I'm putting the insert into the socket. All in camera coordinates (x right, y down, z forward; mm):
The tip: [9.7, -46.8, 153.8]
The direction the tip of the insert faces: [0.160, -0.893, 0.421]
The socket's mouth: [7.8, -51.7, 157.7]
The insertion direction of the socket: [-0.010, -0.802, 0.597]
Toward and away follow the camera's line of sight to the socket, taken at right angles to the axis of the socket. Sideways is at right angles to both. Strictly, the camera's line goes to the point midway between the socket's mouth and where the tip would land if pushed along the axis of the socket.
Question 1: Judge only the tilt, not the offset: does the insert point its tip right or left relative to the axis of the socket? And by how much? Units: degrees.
Right, 10.9°

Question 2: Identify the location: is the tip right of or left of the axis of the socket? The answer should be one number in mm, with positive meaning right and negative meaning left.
2

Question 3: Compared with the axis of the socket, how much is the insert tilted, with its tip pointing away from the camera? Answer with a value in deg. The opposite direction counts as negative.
-10.3
